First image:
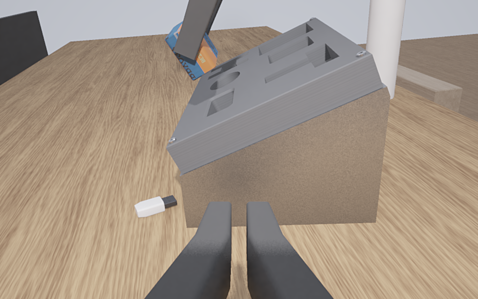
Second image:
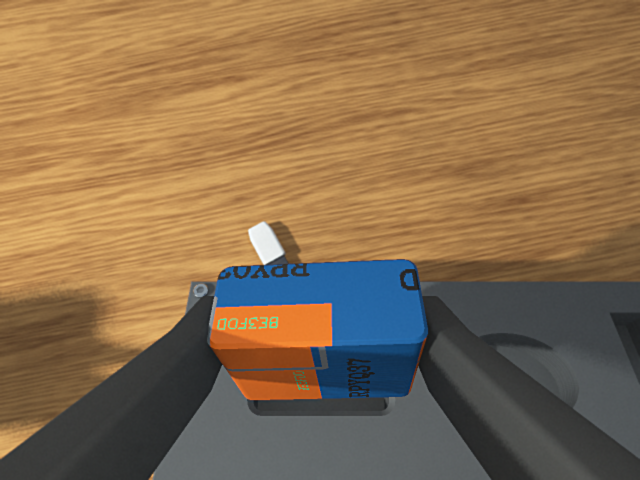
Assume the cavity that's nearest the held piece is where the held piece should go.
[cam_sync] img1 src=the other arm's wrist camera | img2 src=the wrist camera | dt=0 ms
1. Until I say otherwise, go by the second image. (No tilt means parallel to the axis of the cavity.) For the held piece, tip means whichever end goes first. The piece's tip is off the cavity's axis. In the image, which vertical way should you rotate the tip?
Up

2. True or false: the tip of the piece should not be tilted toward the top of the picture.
False

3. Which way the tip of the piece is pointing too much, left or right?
It points too much to the right.

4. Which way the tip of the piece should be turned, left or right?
It should be turned to the left.

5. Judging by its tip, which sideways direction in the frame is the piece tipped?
Right

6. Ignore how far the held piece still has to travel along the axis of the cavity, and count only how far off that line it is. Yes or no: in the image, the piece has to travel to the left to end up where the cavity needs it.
Yes

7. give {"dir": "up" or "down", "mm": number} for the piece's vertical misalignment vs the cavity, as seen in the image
{"dir": "down", "mm": 4}

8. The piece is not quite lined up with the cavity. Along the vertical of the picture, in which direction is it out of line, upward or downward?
Downward

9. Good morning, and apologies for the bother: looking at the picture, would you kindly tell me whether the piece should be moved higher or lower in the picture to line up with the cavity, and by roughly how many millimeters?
Higher, by 4 mm
